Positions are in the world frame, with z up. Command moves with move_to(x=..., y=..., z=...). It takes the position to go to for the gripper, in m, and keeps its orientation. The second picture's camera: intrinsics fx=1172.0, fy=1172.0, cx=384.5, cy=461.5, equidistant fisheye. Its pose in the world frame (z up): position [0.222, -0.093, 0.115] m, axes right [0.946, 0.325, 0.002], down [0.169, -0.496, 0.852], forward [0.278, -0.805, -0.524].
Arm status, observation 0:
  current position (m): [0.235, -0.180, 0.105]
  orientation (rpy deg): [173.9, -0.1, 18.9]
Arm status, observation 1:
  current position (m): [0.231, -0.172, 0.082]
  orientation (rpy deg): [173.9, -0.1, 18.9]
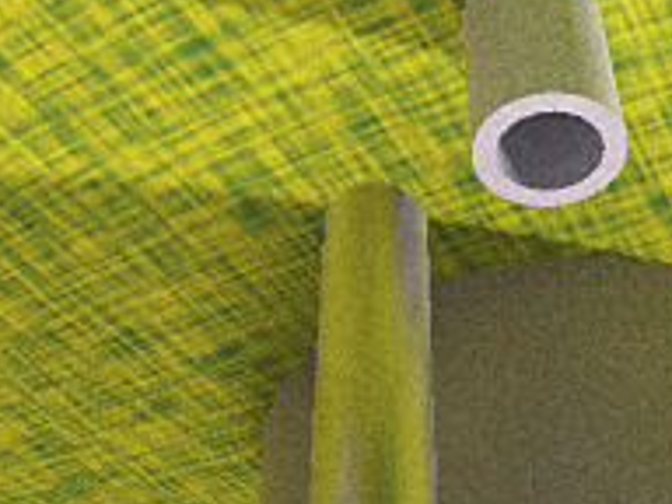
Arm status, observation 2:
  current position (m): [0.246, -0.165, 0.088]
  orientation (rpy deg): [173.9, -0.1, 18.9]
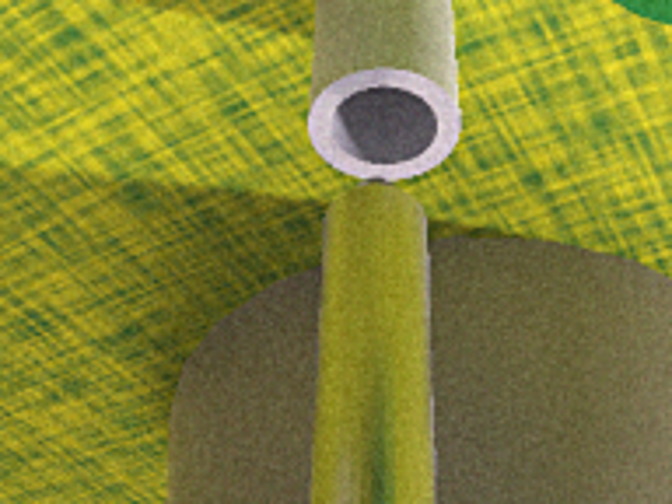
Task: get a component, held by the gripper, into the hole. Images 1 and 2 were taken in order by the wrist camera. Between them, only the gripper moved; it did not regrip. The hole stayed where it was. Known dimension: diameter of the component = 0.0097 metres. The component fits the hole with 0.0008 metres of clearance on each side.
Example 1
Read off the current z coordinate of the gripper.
0.088 m

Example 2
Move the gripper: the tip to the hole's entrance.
move_to(x=0.247, y=-0.166, z=0.078)

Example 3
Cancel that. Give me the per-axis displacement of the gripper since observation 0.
[0.011, 0.015, -0.017]
